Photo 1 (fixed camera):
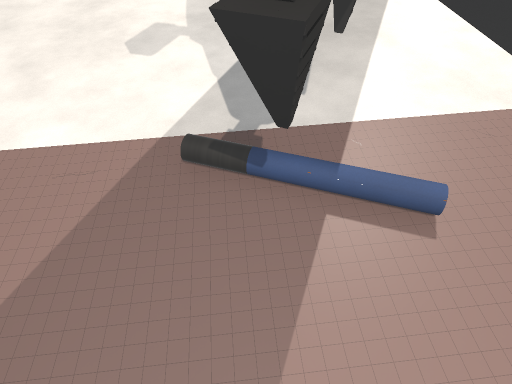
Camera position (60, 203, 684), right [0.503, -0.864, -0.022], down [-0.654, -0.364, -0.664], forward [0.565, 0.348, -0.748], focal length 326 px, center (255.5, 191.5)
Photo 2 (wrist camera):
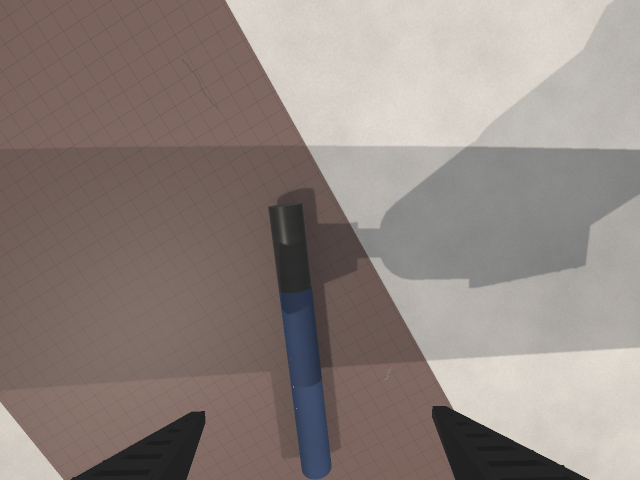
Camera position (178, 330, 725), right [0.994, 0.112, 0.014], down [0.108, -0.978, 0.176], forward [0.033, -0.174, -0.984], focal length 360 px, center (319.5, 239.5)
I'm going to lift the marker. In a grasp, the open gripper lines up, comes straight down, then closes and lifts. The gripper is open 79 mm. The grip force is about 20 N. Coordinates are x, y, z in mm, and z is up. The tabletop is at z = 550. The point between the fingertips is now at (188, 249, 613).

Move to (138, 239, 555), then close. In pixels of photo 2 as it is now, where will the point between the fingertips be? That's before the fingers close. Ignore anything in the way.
(217, 347)

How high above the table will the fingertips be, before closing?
5 mm

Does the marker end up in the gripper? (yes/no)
no
